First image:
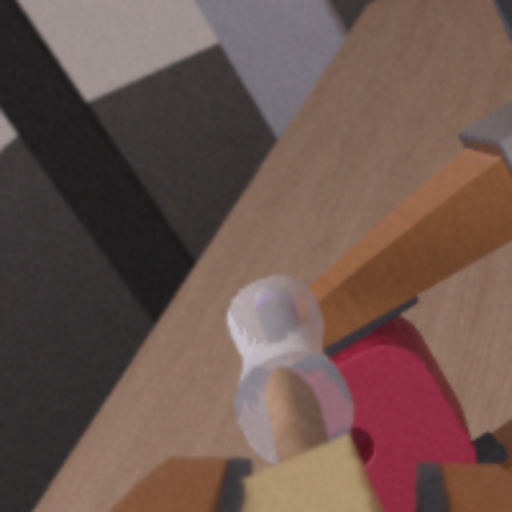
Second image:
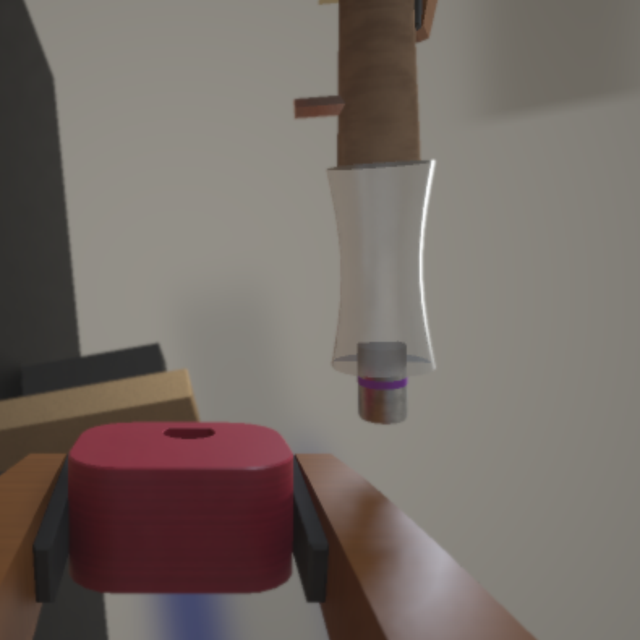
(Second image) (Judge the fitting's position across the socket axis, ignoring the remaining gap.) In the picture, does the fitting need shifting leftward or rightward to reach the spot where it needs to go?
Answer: It needs shifting leftward.
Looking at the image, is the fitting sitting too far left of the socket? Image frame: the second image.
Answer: No
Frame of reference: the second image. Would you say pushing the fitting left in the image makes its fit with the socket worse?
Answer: No
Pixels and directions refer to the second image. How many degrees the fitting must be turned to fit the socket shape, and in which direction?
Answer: 7° counterclockwise
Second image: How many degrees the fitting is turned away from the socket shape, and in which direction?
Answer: 7° clockwise
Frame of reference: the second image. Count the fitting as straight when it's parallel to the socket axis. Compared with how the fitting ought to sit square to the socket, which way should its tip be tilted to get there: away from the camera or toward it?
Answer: Toward it
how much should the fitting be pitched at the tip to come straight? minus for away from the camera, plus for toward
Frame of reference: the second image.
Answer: +7°
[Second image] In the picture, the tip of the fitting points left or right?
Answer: right
